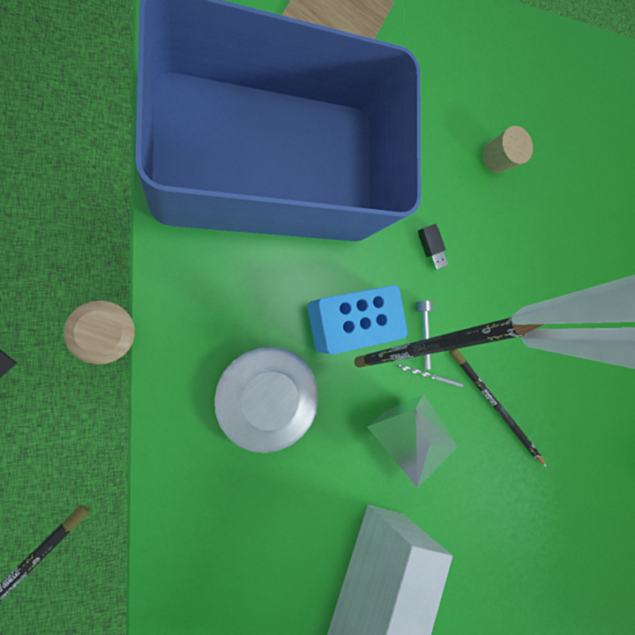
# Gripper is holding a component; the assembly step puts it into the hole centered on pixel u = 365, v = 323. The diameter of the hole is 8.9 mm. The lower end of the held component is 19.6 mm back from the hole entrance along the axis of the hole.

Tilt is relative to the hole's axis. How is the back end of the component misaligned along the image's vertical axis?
Tilted up
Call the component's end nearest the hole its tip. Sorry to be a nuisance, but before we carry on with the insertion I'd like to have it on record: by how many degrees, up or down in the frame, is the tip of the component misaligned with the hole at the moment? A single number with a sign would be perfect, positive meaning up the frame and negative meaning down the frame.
-9.6°
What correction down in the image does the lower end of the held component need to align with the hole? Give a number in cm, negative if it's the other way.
-2.67
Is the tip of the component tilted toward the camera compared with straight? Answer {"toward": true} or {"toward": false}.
{"toward": true}
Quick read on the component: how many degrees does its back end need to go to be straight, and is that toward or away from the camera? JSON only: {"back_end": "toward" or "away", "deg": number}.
{"back_end": "toward", "deg": 2.1}
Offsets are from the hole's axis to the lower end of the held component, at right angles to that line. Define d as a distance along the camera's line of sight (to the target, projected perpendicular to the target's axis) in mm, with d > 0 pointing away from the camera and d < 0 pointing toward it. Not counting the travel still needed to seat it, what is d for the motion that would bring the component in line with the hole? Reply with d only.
13.0
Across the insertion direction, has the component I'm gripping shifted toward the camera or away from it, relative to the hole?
It has shifted toward the camera.
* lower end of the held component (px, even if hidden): [358, 362]
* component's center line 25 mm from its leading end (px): [377, 357]
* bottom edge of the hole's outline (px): [365, 329]
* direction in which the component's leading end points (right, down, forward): [-0.35, 0.20, 0.92]
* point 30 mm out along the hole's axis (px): [385, 322]
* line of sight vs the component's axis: 26.8°
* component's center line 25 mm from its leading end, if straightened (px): [375, 364]
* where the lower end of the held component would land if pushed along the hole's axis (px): [347, 360]
